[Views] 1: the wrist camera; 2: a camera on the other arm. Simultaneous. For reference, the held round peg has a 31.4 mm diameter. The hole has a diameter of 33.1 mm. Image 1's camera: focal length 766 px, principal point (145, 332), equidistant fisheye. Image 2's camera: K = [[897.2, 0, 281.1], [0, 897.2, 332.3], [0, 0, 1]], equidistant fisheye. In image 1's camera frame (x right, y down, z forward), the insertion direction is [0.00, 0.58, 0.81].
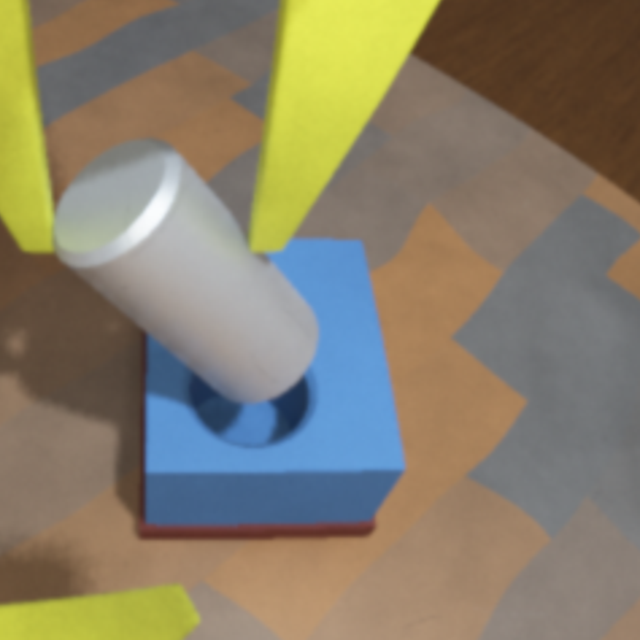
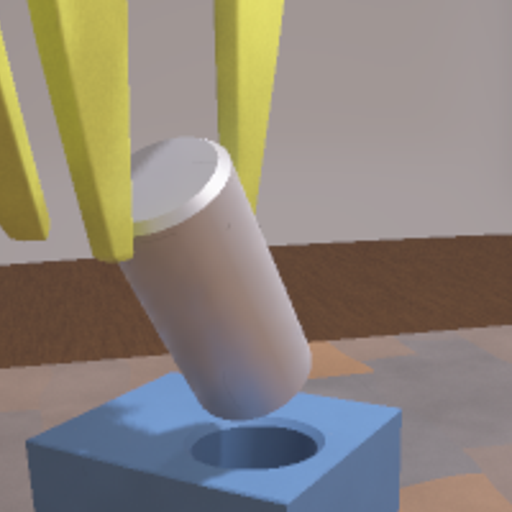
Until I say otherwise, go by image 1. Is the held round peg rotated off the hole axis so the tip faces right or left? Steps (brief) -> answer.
Tip at (265, 350)
50 mm back along its center line: (152, 238)
If it were straight, that would be at (295, 210)
The difference has a component of 135.2 px left
At about 4.89 px/mm, that's 135.2 / 4.89 = 27.6 mm
Its rear end leans asin(27.6 / 50) = 34° that way, so its tip points right
So: right
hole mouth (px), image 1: (250, 387)
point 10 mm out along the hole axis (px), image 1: (254, 366)
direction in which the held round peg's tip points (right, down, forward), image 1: [0.57, 0.48, 0.67]
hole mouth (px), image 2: (253, 441)
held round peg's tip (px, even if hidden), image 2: (254, 375)
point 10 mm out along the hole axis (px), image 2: (252, 405)
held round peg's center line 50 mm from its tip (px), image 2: (183, 232)
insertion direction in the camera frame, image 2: [0.02, 0.97, 0.26]
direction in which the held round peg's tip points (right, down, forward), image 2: [0.29, 0.66, 0.70]
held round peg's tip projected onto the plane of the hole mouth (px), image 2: (256, 438)
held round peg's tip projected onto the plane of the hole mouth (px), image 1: (256, 386)

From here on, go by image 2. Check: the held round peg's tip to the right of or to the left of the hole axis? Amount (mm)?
right, 0.6 mm

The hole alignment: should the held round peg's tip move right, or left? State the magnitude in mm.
left, 0.6 mm

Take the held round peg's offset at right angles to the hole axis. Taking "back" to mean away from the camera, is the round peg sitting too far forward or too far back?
too far back

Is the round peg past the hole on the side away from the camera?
Yes
